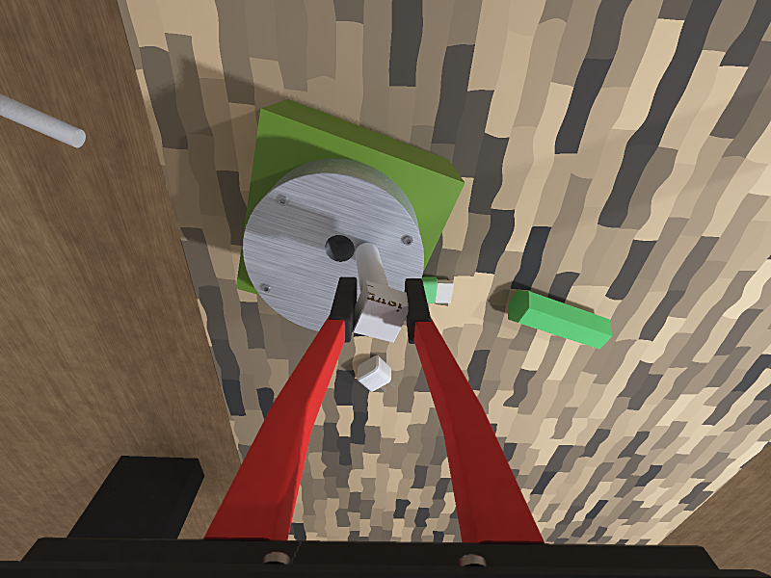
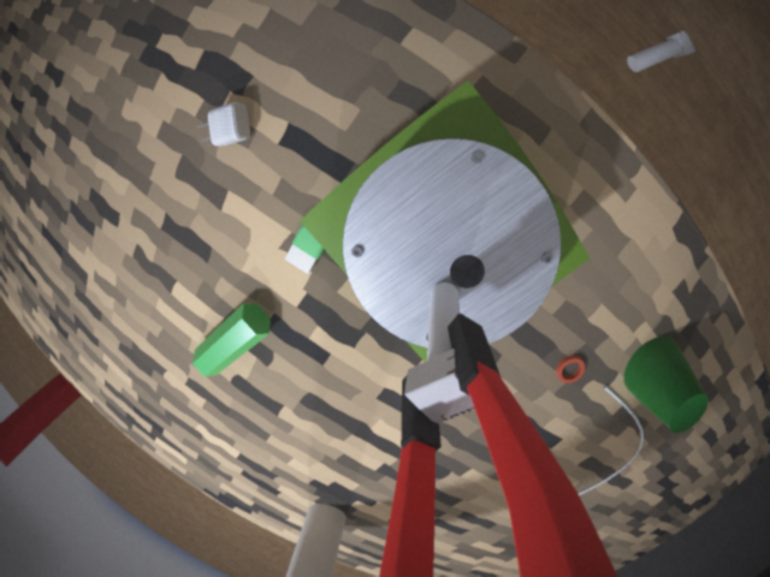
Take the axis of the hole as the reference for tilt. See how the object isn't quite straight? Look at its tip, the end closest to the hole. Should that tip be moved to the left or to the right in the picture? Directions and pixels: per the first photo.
Right
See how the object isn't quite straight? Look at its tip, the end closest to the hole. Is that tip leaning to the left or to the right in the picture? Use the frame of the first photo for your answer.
Left
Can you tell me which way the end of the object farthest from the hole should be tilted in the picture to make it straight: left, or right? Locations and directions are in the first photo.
Left
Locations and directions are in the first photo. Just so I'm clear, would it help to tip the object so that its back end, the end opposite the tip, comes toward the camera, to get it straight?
No
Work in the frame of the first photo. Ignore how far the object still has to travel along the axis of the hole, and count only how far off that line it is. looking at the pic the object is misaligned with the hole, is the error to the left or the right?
to the right
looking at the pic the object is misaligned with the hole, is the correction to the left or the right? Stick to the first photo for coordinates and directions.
to the left
